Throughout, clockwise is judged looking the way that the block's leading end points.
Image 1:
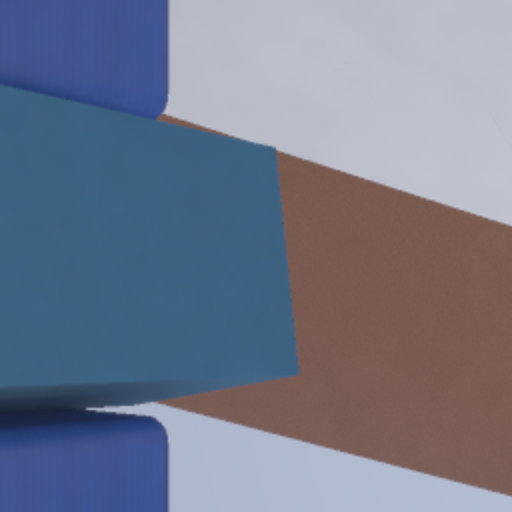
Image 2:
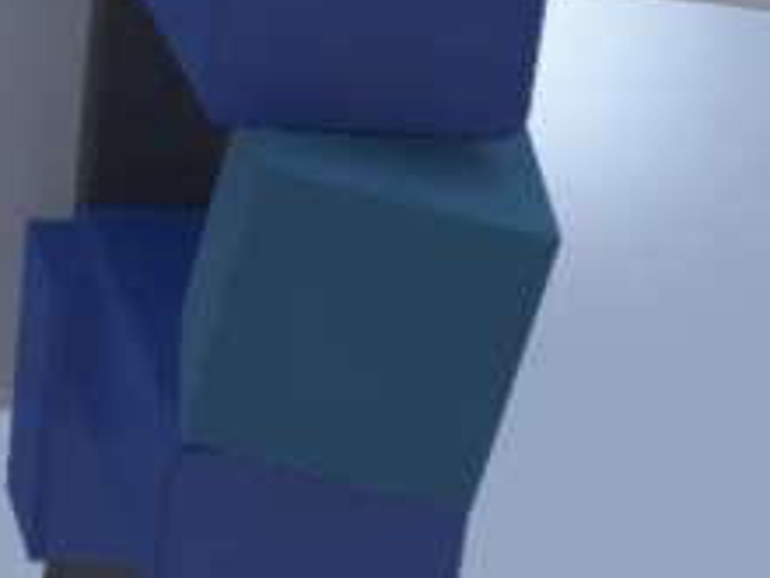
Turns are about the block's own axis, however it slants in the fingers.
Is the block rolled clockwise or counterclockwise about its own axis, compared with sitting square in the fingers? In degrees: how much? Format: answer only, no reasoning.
counterclockwise, 9 degrees
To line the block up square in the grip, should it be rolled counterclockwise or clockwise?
clockwise
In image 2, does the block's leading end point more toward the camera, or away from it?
toward
